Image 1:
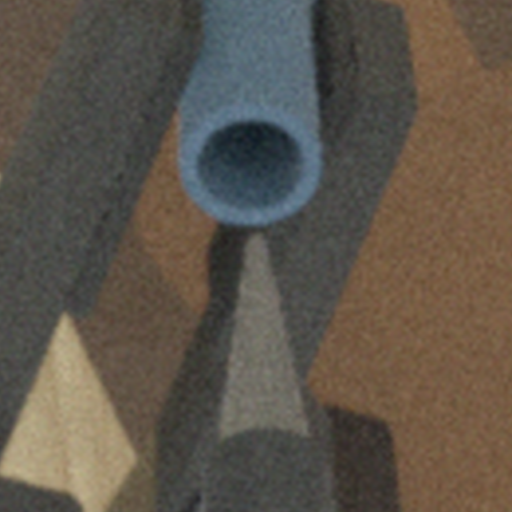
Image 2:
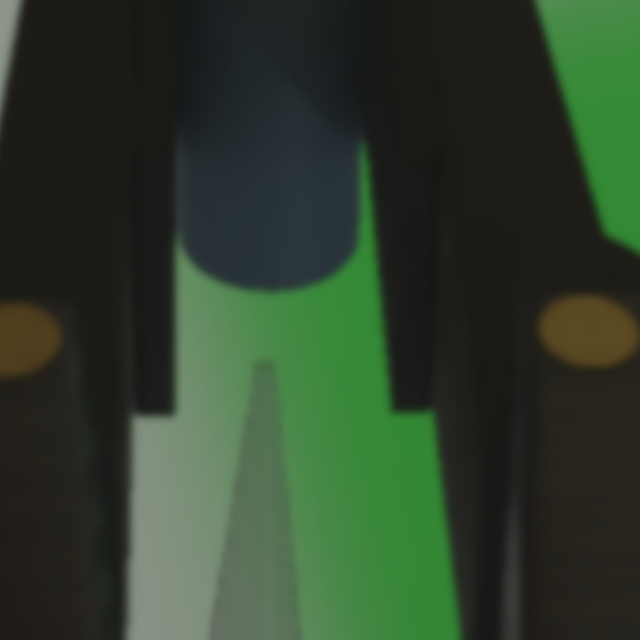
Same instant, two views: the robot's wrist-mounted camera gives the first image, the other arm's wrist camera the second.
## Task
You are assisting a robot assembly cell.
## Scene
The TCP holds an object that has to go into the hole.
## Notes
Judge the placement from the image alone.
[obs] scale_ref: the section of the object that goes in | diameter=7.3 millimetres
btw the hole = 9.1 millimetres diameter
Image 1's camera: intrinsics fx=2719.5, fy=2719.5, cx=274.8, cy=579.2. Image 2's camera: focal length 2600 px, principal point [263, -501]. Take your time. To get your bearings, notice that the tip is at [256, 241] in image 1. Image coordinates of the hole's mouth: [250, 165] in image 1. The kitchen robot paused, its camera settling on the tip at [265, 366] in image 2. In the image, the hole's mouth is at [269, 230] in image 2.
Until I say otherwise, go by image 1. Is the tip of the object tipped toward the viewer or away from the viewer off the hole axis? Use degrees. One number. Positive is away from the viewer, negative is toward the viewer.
-4

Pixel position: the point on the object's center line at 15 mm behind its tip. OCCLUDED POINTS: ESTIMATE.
[260, 362]

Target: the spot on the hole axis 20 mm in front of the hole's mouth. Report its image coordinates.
[256, 302]

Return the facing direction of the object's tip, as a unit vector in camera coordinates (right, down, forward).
[-0.03, -0.71, 0.70]

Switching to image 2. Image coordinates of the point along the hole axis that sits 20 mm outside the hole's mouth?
[267, 464]

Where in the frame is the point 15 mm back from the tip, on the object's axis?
[258, 545]

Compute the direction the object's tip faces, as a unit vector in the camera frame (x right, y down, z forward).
[0.03, -0.94, -0.33]

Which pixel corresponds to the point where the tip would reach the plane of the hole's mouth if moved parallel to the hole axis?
[266, 230]

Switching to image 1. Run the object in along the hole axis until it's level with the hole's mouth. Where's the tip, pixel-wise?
[252, 165]
